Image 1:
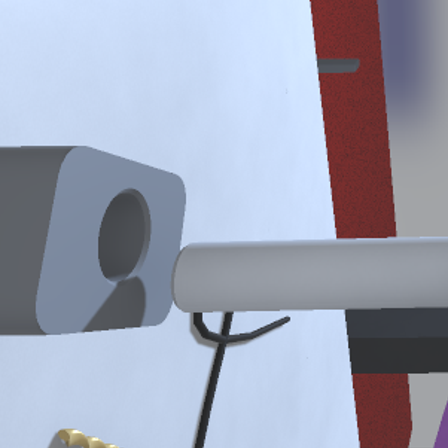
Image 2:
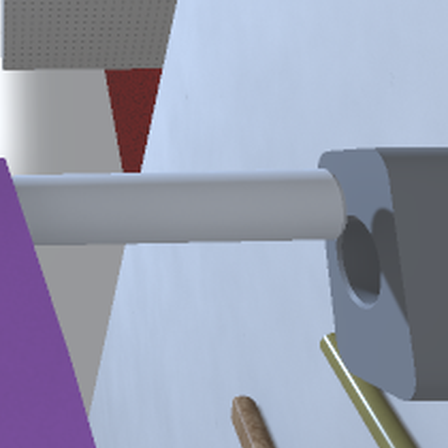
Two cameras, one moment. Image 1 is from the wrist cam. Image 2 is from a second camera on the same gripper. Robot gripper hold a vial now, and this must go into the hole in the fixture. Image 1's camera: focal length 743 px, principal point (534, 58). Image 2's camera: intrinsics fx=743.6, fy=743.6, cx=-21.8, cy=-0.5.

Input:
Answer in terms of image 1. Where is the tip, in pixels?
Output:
(185, 277)
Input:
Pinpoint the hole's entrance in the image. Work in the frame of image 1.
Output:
(126, 236)
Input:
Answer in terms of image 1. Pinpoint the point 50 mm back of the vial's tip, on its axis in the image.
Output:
(435, 271)
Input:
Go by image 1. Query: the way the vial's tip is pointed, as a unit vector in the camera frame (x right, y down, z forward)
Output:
[-1.00, 0.03, 0.01]
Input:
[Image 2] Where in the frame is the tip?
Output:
(332, 203)
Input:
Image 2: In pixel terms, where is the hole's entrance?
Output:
(357, 261)
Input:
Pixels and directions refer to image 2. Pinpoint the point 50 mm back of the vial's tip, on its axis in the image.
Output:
(78, 209)
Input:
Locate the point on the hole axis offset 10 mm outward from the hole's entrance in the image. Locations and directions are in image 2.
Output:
(307, 261)
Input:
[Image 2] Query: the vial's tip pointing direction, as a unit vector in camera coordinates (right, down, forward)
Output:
[1.00, -0.03, -0.02]
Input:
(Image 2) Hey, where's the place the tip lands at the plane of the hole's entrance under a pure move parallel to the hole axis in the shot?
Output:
(367, 203)
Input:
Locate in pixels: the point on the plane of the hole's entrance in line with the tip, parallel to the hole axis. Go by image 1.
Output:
(151, 277)
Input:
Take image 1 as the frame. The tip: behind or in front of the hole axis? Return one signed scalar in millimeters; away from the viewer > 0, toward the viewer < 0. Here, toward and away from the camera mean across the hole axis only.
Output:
11.2
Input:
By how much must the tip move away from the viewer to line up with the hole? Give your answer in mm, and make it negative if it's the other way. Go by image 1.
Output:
-11.2
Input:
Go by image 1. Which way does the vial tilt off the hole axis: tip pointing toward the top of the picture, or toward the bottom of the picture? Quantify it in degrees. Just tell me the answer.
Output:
Down, 1°
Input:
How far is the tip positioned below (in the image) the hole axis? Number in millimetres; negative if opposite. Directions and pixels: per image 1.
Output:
7.7
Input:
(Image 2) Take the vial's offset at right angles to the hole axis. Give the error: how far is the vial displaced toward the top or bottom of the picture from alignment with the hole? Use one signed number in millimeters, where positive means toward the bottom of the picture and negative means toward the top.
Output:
-11.0 mm
